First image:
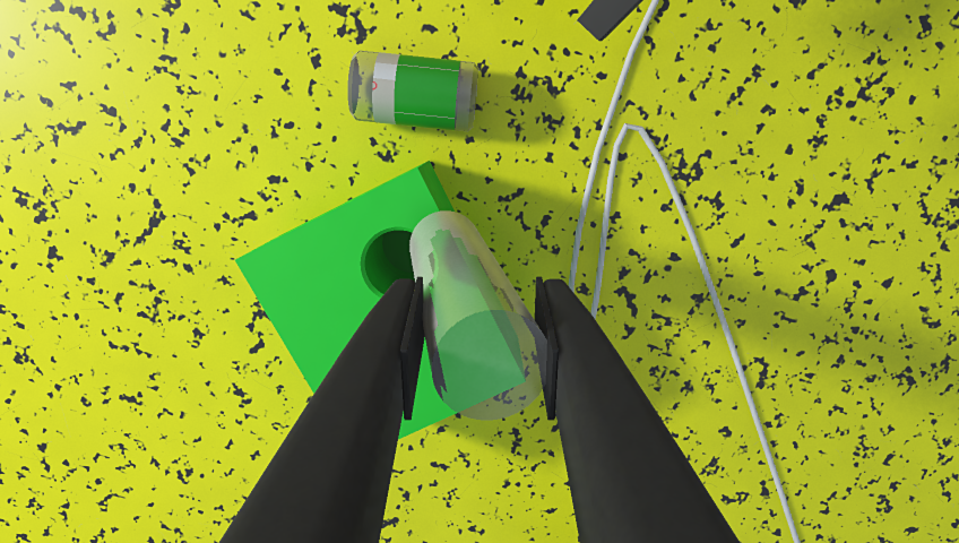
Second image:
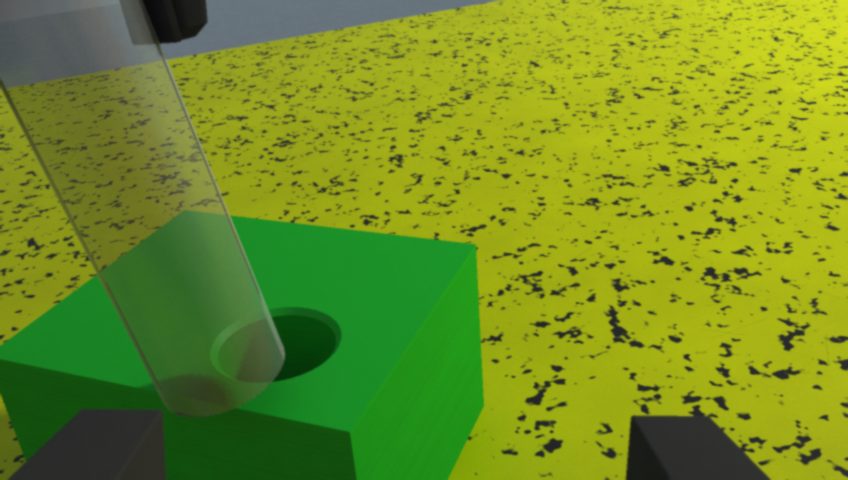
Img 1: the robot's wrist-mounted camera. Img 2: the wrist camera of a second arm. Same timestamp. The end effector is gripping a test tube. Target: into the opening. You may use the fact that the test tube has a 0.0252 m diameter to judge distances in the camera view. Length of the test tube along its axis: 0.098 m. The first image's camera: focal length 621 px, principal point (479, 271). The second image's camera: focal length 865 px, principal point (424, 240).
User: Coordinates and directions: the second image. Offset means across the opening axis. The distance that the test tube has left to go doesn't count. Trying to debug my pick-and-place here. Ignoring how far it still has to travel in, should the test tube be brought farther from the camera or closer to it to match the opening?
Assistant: Farther
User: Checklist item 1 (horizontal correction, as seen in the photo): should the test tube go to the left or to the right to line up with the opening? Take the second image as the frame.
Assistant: Right
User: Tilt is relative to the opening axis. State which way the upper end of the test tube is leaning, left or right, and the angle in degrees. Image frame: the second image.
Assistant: Left, 9.8 degrees
